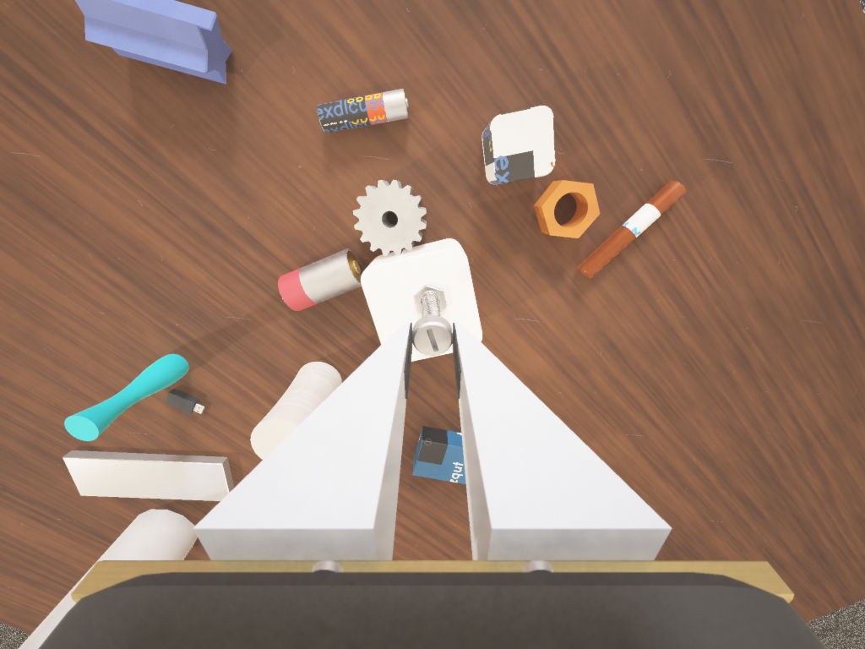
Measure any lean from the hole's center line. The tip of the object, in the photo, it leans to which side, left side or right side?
left

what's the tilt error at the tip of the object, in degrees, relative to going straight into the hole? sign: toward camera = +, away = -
+10°

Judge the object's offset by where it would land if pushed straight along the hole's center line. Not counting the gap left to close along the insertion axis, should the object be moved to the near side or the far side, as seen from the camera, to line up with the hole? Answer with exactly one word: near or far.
far

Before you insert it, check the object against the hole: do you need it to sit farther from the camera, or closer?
Farther

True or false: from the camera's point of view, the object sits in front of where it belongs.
True
